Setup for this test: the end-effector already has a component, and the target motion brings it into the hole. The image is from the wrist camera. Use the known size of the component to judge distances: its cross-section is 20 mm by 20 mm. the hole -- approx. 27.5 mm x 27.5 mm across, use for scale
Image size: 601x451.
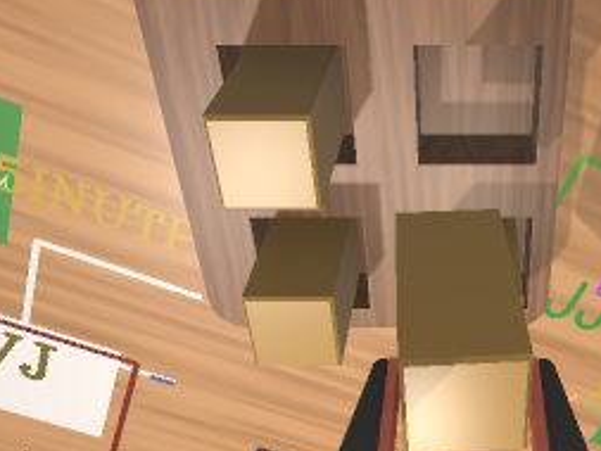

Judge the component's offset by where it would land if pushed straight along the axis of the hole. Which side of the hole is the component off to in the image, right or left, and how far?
Left, 6.3 mm
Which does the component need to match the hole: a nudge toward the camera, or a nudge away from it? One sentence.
It needs a nudge toward the camera.
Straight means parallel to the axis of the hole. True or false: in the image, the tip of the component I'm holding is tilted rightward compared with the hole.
False
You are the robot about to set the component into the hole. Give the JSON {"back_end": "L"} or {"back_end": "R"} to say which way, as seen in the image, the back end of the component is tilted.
{"back_end": "R"}
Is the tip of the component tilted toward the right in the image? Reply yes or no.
no
